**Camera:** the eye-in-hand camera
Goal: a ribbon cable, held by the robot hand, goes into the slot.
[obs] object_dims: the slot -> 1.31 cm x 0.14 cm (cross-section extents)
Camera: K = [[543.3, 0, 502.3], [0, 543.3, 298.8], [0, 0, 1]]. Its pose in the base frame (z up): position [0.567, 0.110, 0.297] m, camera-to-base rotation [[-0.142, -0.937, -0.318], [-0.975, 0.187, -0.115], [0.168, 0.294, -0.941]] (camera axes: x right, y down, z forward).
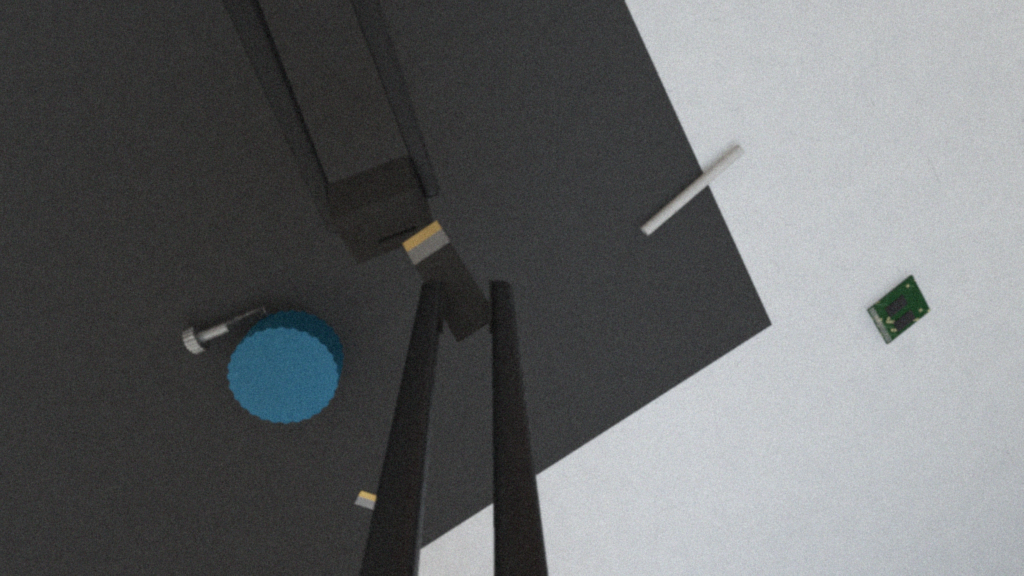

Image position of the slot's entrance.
(397, 235)
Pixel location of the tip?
(420, 232)
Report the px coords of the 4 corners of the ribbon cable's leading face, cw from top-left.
(402, 243), (436, 220), (437, 221), (403, 244)
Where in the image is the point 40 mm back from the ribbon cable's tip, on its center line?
(476, 327)
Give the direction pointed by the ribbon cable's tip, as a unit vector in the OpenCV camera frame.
[-0.45, -0.69, 0.57]
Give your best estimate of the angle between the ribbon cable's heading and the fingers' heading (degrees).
26.8 degrees
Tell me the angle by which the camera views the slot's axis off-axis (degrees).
38.5 degrees
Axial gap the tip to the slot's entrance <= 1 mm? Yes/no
no
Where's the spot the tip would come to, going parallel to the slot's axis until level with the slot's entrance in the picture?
(415, 210)
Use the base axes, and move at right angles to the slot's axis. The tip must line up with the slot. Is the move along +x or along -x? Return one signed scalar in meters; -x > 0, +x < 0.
0.0075
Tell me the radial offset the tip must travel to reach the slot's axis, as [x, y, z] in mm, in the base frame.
[-7.5, 7.3, -3.8]
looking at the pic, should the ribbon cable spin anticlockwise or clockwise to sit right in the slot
clockwise
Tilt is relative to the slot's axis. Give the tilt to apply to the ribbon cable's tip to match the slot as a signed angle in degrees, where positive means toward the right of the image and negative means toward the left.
+12.9°
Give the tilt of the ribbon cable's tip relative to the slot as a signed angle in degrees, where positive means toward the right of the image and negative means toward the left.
-12.9°
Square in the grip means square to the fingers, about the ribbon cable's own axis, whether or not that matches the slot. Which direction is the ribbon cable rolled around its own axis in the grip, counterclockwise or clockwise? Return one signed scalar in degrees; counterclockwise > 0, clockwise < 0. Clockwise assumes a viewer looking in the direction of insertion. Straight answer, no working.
23.3
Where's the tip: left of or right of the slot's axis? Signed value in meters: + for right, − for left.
0.0072
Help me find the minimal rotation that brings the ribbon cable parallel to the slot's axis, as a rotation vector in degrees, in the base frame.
[-11, 4, -6]
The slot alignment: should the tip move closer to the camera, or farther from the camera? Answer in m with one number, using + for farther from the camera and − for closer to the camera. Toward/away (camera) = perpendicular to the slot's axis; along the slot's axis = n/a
0.0085
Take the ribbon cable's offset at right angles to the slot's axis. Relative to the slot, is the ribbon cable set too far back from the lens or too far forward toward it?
Too far forward toward the lens, 8.5 mm.
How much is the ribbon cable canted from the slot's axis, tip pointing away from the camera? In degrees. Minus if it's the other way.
-4.2
